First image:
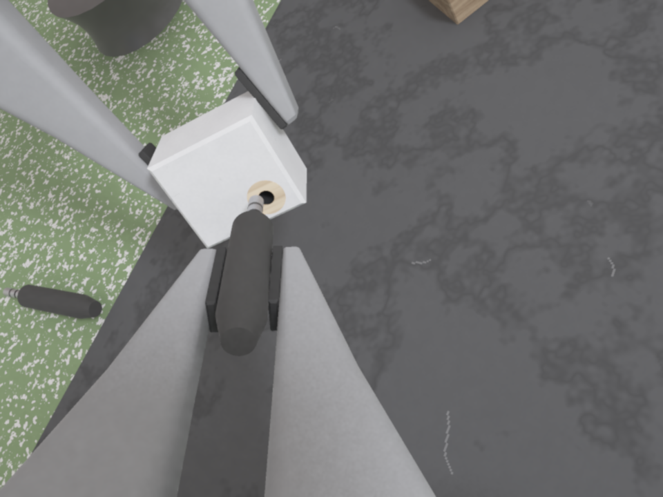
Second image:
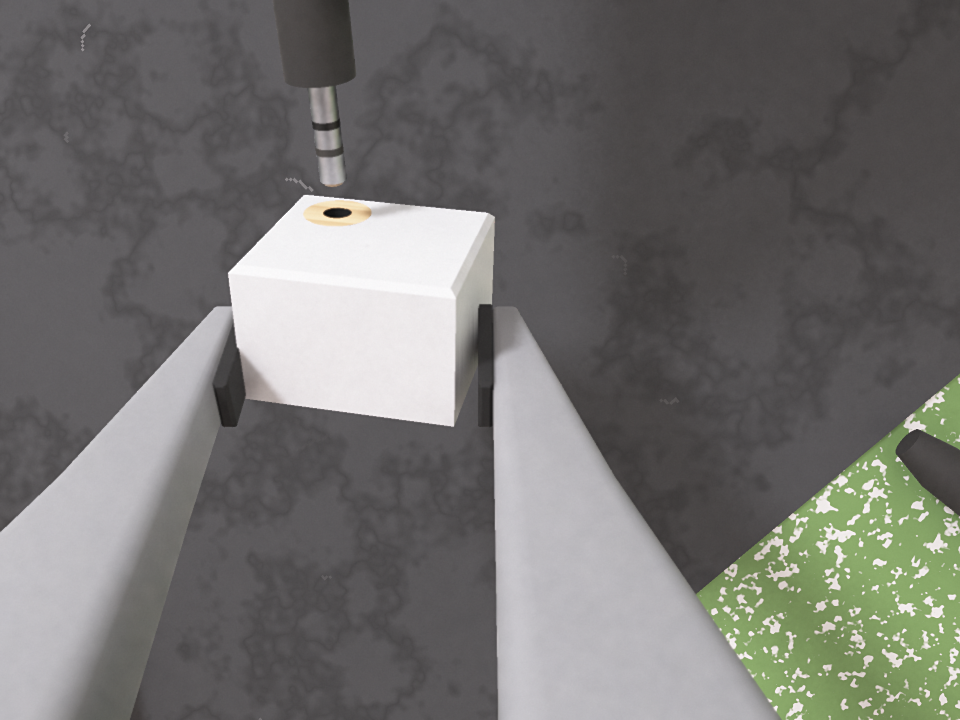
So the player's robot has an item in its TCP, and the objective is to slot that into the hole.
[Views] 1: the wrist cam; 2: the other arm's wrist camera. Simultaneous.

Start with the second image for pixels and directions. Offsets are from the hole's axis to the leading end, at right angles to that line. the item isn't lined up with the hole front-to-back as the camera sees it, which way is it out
forward, toward the camera

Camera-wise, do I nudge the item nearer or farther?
farther

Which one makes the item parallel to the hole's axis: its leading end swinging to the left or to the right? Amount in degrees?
4 degrees left

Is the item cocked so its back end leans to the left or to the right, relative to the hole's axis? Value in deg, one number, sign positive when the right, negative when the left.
-4

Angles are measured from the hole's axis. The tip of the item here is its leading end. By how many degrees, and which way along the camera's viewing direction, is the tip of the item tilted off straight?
2° away from the camera

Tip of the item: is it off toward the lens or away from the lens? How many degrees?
Away from the lens, 2°
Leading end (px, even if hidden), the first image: (256, 200)
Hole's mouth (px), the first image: (266, 197)
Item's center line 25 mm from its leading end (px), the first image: (249, 255)
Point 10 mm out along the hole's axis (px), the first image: (263, 219)
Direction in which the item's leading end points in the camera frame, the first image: [-0.04, -0.49, 0.87]
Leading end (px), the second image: (333, 183)
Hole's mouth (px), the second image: (337, 213)
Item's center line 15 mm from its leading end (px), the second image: (319, 68)
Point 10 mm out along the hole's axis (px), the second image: (333, 141)
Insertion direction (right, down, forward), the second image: [-0.02, 0.86, 0.52]
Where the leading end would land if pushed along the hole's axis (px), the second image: (336, 221)
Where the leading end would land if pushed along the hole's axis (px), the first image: (257, 189)

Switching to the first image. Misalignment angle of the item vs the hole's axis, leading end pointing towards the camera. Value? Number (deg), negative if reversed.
-4

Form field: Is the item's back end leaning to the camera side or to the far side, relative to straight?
The back end leans 4° to the camera side.

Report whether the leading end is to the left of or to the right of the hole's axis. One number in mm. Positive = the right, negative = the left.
-2

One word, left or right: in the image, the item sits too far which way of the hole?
left
